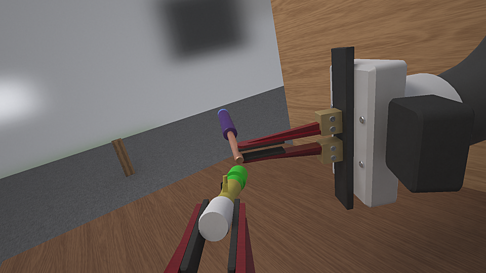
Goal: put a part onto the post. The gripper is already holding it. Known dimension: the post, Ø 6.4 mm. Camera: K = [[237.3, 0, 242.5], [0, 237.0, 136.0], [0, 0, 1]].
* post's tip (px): (239, 160)
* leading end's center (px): (238, 174)
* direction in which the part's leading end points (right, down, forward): [0.08, -0.05, 1.00]
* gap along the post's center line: 15 mm
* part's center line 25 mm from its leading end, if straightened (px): (244, 195)
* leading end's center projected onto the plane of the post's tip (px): (235, 164)
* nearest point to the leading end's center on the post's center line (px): (243, 170)
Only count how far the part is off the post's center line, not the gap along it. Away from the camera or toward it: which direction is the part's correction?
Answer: Toward the camera.
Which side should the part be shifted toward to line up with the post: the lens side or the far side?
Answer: the lens side
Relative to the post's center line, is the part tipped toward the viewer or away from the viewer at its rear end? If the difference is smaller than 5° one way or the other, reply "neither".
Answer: toward
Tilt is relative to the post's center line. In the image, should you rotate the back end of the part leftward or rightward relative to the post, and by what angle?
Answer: Rightward, 8°
